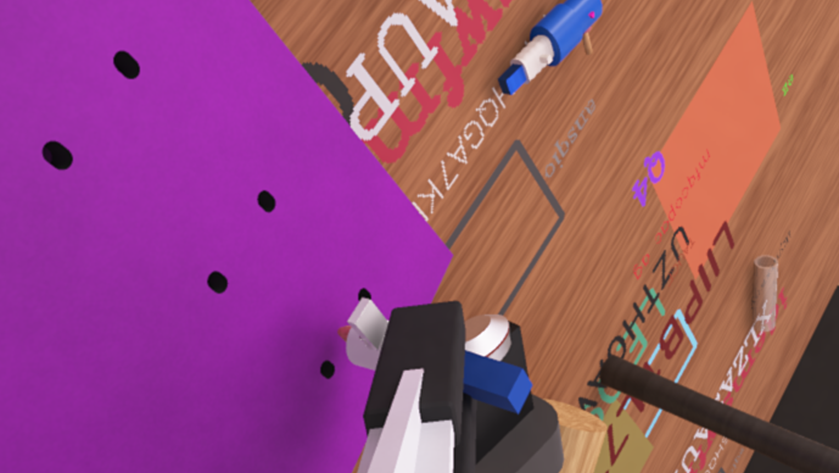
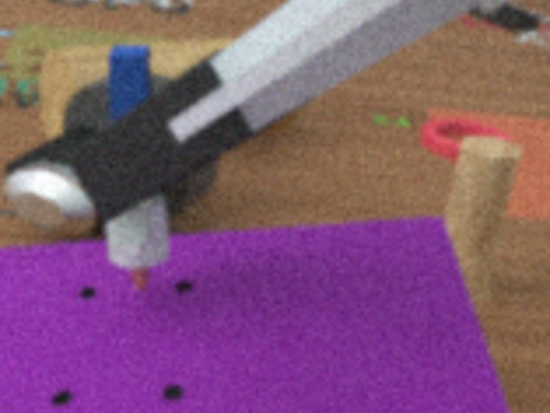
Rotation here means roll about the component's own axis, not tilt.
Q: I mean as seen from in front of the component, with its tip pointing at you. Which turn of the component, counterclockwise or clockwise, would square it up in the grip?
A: counterclockwise

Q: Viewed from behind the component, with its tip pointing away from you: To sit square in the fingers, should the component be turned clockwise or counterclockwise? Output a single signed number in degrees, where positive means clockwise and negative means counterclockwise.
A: 32

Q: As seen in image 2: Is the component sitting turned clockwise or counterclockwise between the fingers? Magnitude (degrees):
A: 32 degrees counterclockwise
